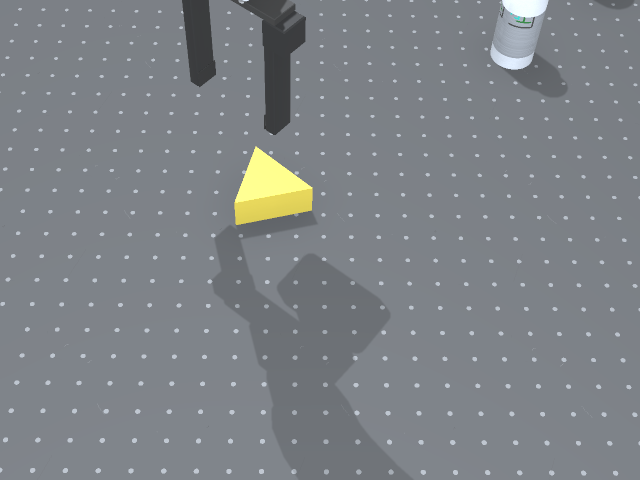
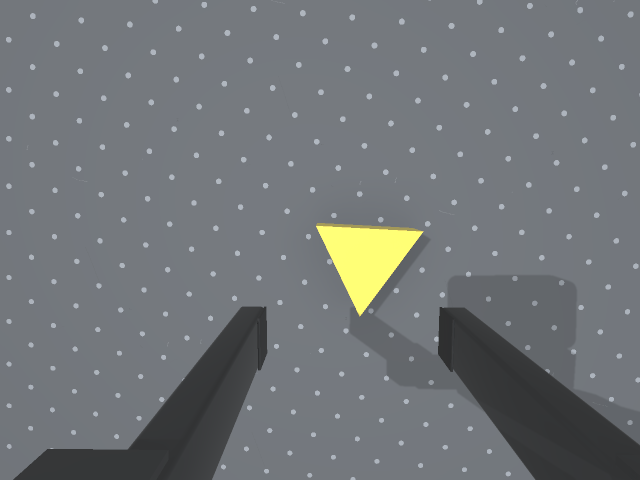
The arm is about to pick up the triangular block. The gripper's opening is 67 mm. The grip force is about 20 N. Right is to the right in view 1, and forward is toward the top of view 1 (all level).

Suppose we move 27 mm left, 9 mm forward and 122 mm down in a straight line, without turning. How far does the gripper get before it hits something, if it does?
About 97 mm
